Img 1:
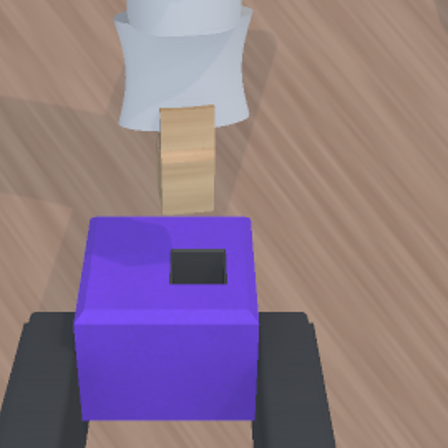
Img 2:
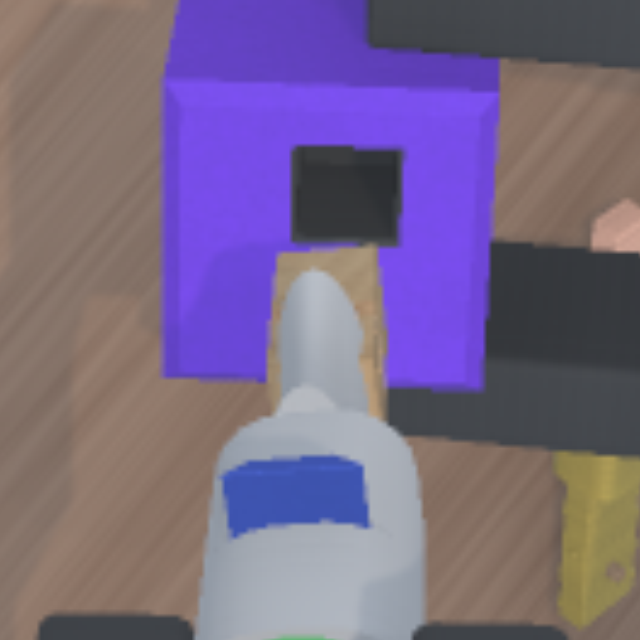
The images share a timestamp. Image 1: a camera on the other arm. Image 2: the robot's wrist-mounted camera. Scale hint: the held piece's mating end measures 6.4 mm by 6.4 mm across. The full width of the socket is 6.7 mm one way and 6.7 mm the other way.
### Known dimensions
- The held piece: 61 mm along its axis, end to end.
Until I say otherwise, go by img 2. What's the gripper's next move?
Turn the held piece 8° clockwise, as seen from its tail end. Shift the held piece 1 mm right and 2 mm toward the camera. Then guide it straight in.

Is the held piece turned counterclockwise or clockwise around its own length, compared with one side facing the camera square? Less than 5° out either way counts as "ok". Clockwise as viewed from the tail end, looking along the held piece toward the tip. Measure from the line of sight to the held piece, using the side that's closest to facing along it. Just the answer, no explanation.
Counterclockwise

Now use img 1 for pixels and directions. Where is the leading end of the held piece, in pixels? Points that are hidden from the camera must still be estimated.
(185, 199)

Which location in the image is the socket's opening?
(198, 265)

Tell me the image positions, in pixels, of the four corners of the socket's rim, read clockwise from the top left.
(173, 250), (223, 250), (224, 282), (172, 282)

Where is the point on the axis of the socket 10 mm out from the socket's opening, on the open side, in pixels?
(198, 203)

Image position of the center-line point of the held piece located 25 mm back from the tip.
(183, 15)

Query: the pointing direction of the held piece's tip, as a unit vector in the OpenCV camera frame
[0.00, 0.84, 0.55]

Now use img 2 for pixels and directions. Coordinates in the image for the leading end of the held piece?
(332, 290)

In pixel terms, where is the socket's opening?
(346, 196)

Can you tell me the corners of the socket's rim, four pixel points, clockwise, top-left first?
(297, 149), (398, 153), (394, 242), (295, 238)

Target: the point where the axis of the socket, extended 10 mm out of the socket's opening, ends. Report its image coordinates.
(342, 266)

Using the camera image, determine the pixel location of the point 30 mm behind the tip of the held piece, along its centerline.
(316, 554)

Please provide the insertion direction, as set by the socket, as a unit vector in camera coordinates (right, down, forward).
[0.04, -0.45, 0.89]

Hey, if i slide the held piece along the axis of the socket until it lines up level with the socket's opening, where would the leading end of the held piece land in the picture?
(336, 218)

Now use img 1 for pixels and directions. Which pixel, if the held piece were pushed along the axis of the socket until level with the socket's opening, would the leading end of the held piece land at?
(185, 263)
